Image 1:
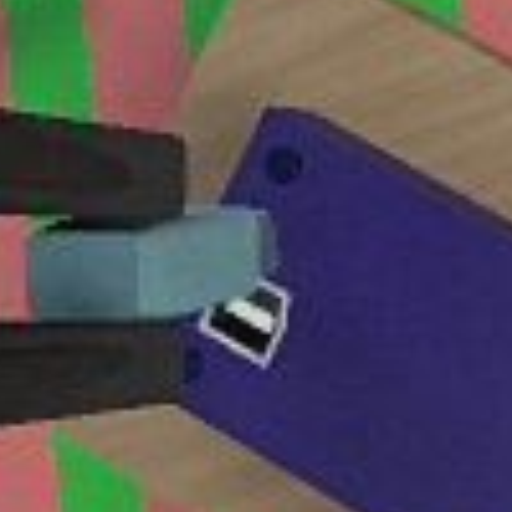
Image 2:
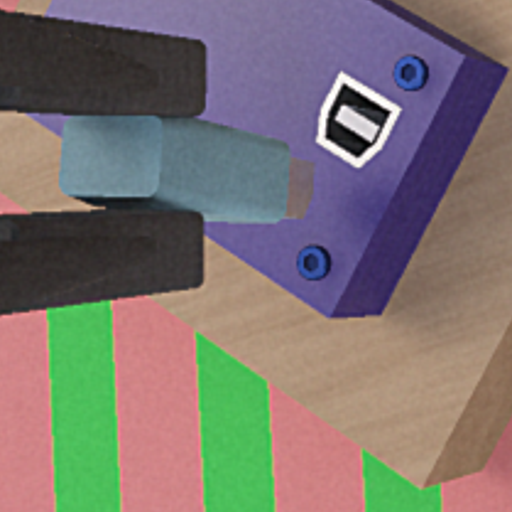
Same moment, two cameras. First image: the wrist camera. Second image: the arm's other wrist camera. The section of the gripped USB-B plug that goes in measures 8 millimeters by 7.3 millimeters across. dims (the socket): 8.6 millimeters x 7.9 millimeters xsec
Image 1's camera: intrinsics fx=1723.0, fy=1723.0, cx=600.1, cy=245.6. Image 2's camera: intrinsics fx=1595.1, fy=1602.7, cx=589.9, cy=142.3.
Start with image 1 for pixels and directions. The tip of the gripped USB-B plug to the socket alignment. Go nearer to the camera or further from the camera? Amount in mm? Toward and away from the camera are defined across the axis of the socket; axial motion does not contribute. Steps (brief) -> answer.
Image 1: tip at (247, 241), socket at (248, 313)
Image 2: tip at (286, 190), socket at (354, 122)
Let g be the gap along the axis, d the offset away from image 1's camera, and s the offset downward in image 1
s ≈ -8.9 mm
In image 1 it looks -1.5 mm out along the axis: 0.41 g + 0.91 d + 0.04 s = -1.5
In image 2 it looks 7.1 mm out along the axis: 0.49 g - 0.84 d + 0.24 s = 7.1
Solving: g = 9.4 mm, d = -5.5 mm
So: further, 5.5 mm
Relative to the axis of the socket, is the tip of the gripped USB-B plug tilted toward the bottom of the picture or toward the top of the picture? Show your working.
Tip at (247, 241)
30 mm back along its center line: (120, 267)
If it were straight, that would be at (127, 250)
The difference has a component of 15.8 px toward the bottom of the picture
At about 9.71 px/mm, that's 15.8 / 9.71 = 1.6 mm
Its back end leans asin(1.6 / 30) = 3° that way, so its tip points toward the top of the picture
So: up
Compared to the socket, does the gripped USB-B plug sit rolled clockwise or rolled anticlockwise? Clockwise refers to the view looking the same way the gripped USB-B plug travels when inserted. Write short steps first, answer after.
Across its tip, its midline runs from (246, 210) to (248, 271)
Matched to the socket, that would run from (259, 214) to (235, 267)
So it's rolled about 28° anticlockwise
So: anticlockwise
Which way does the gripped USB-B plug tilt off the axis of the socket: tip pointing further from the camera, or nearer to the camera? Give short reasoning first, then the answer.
If it were straight, the gripped USB-B plug would be seen about 24° from end-on
It's seen about 26° from end-on
Its back end leans 26 - 24 = 2° further from the camera, so its tip points nearer to the camera
So: nearer
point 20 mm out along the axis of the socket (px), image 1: (176, 326)
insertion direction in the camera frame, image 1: [0.21, -0.04, 0.98]
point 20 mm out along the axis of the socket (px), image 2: (275, 109)
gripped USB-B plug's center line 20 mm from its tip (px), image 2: (201, 173)
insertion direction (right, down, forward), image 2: [0.35, 0.07, 0.94]
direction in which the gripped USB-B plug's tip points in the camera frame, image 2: [0.32, 0.13, 0.94]
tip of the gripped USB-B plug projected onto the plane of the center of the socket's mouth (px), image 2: (323, 193)
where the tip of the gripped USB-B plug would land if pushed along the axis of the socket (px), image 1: (278, 238)
